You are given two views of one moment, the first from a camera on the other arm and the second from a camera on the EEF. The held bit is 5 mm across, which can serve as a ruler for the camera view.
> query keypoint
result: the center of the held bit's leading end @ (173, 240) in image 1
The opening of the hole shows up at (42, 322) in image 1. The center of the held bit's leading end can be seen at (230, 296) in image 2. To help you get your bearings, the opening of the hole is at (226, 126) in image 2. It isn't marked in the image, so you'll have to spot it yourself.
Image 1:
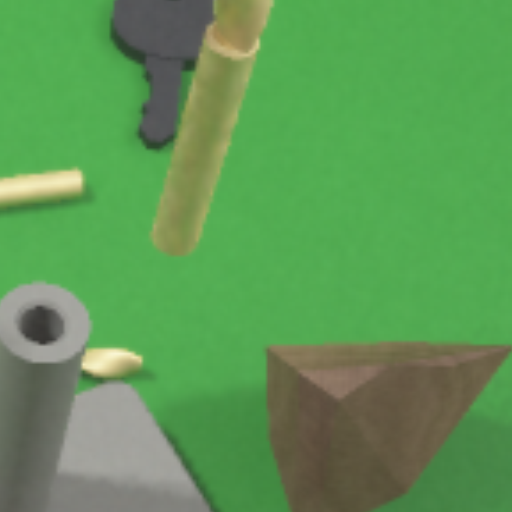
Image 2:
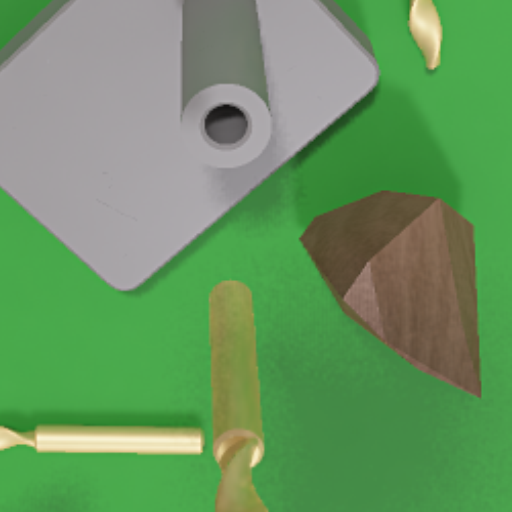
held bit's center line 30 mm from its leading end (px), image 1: (231, 43)
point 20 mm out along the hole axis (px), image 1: (61, 220)
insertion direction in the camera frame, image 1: [-0.04, 0.60, 0.80]
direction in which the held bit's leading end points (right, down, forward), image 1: [-0.04, 0.60, 0.80]
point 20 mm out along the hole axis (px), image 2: (230, 194)
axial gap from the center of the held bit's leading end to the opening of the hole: 22 mm
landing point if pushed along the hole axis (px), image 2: (226, 213)
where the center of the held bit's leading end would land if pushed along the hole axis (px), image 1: (141, 351)

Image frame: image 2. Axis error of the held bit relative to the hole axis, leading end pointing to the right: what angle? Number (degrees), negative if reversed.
0

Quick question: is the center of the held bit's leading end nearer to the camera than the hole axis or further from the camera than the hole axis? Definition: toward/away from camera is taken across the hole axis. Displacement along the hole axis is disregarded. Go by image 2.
further

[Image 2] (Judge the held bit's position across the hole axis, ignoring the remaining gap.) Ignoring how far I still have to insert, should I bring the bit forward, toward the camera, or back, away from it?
I should bring it forward.
